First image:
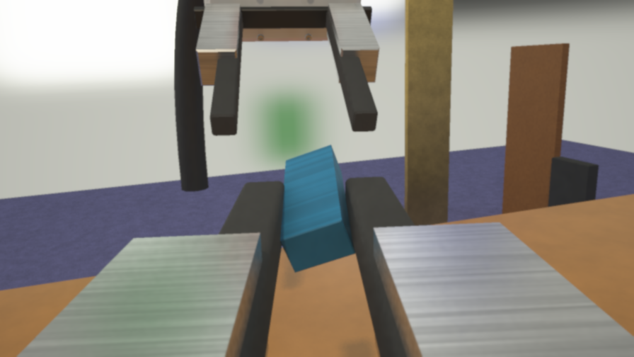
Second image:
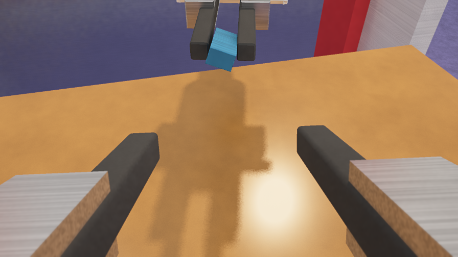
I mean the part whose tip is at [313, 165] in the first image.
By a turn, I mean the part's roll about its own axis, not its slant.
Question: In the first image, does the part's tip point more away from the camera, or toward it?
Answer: Away
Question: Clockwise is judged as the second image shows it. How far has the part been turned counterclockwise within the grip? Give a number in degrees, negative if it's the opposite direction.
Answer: -18
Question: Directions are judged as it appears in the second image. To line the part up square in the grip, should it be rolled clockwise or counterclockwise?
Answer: Counterclockwise
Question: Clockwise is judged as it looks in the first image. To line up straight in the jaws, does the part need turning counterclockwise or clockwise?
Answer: Clockwise
